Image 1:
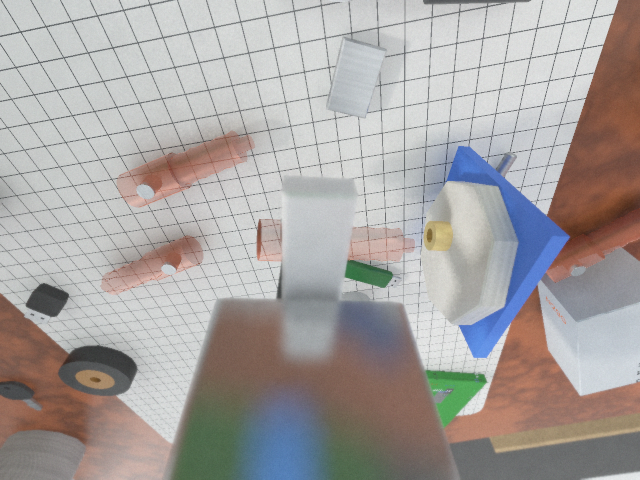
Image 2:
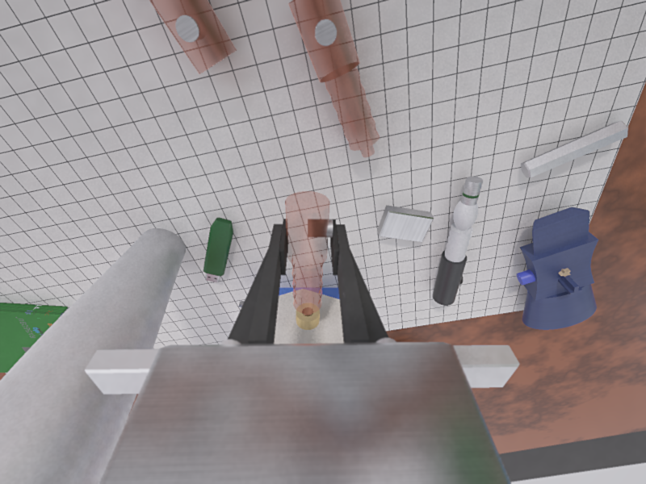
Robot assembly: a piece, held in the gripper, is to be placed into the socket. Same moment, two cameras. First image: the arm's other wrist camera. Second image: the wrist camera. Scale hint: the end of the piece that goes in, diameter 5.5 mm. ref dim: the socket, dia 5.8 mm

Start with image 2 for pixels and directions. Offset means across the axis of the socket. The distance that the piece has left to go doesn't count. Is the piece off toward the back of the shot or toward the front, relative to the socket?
Toward the front
